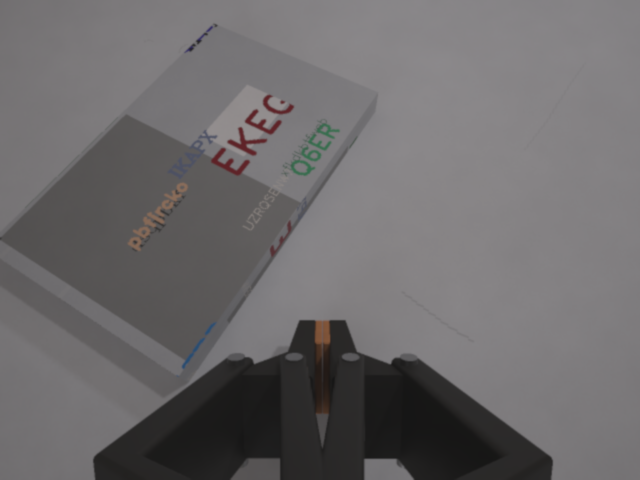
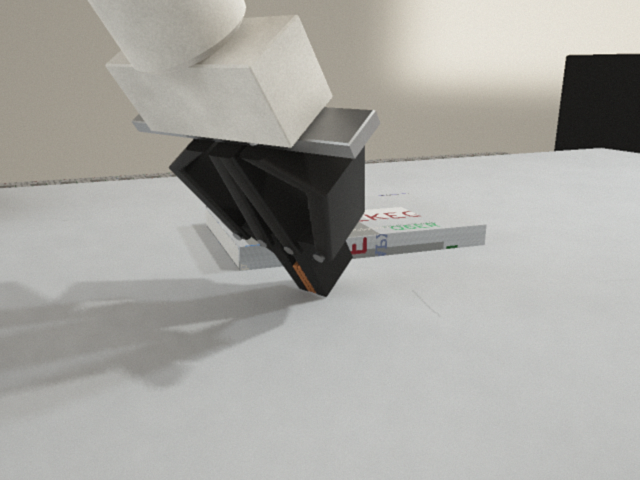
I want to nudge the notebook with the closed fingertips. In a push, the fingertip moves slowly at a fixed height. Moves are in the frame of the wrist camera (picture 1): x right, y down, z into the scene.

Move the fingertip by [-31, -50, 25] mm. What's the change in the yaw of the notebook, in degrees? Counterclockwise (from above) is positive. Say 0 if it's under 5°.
0
